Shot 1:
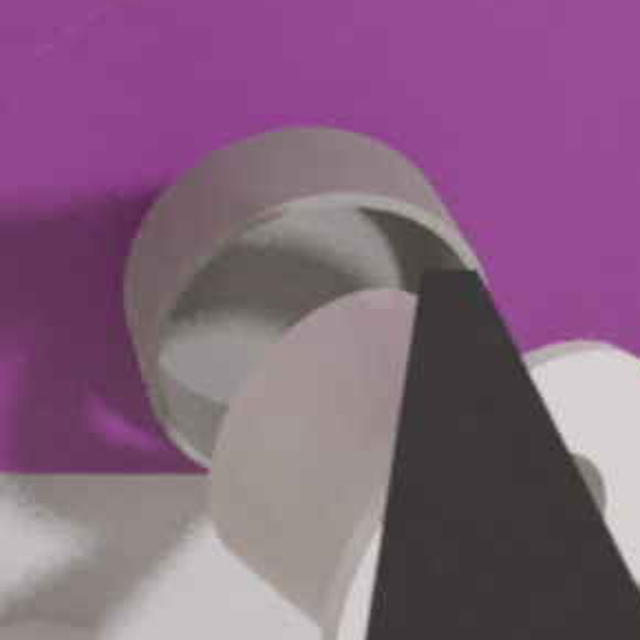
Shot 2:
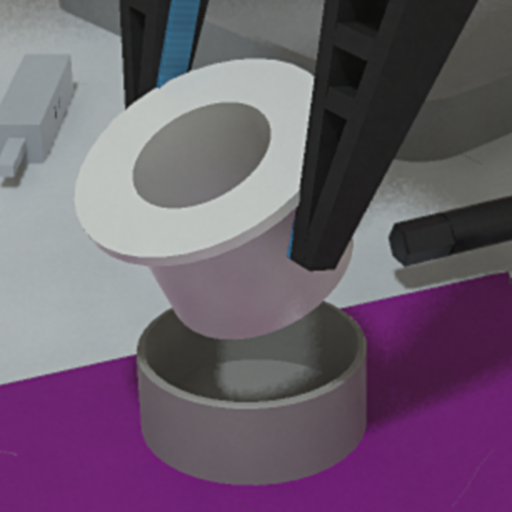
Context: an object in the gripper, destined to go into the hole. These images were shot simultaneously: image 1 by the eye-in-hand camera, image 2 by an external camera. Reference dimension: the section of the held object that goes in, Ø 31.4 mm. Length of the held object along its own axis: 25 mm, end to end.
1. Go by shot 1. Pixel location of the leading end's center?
(337, 434)

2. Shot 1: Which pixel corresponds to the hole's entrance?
(323, 351)

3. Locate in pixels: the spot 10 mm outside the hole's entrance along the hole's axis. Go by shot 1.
(348, 407)

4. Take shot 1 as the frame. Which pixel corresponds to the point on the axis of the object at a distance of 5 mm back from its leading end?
(370, 457)

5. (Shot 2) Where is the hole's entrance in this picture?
(250, 343)

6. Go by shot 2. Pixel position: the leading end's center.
(260, 264)

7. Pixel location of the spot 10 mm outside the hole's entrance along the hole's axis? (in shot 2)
(249, 290)

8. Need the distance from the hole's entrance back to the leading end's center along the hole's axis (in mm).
14.1 mm

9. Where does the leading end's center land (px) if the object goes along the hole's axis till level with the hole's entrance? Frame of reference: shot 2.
(262, 340)

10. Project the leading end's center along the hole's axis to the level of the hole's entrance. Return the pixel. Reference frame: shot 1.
(302, 353)

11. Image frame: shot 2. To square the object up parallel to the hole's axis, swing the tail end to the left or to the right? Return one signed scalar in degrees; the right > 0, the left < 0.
20

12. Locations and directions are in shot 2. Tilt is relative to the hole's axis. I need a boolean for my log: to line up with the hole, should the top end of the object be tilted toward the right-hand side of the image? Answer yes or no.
yes

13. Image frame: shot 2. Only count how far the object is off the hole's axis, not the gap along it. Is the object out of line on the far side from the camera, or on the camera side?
On the far side from the camera, 1.1 mm.

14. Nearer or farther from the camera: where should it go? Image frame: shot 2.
nearer

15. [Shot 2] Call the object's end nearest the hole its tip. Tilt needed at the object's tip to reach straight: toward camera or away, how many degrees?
Toward, 15°
